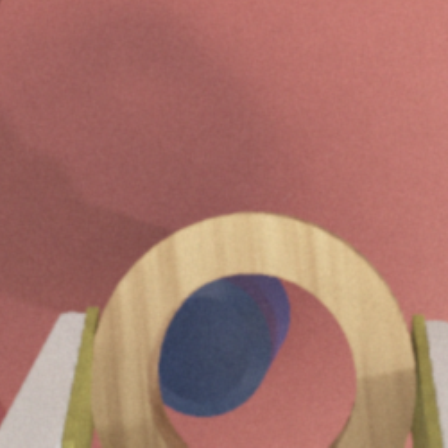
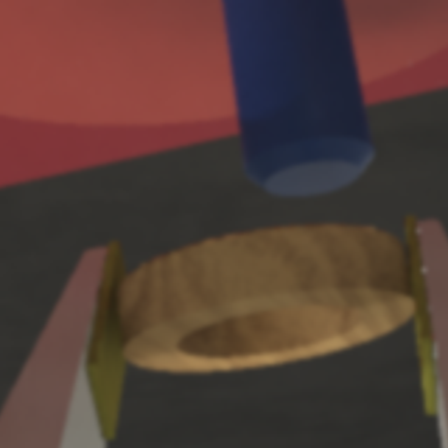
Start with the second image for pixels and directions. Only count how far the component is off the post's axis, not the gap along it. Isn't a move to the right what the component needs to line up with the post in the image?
Yes
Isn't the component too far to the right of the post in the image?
No
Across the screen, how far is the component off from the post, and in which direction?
7 mm to the left
